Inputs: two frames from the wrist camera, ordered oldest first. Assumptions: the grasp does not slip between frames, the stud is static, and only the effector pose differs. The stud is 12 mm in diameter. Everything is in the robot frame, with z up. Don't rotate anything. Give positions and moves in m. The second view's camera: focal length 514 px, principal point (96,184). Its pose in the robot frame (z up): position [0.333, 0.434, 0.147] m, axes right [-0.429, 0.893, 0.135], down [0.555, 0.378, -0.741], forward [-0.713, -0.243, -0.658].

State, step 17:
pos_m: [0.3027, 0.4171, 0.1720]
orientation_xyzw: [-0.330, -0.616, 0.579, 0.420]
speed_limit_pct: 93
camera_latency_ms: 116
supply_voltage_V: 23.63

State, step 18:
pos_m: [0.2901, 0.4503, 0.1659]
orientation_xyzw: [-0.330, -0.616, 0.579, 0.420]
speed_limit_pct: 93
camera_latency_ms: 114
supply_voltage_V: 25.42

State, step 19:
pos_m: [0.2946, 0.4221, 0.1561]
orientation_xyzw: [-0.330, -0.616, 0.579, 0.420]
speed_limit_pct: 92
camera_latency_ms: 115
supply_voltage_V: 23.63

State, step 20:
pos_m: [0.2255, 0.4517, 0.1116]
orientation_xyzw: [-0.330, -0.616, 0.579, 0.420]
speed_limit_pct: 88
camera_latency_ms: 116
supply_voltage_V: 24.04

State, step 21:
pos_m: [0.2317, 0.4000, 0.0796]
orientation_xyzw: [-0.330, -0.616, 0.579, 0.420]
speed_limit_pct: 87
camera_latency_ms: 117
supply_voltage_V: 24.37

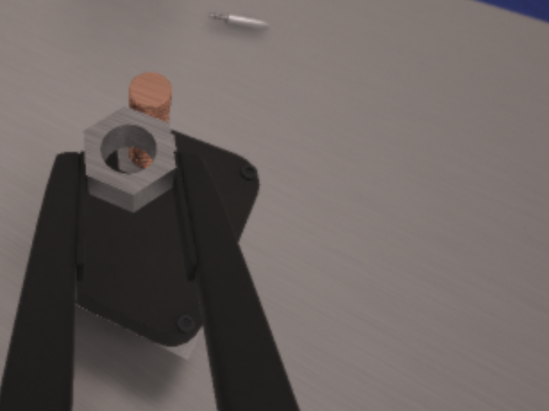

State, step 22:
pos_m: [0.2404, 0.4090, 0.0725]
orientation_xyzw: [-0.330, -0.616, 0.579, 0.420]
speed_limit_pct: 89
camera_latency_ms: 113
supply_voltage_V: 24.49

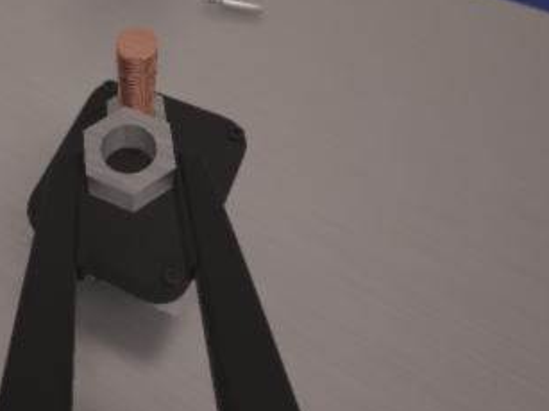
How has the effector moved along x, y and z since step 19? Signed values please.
[-0.0542, -0.0131, -0.0836]
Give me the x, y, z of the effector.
[0.2404, 0.4090, 0.0725]
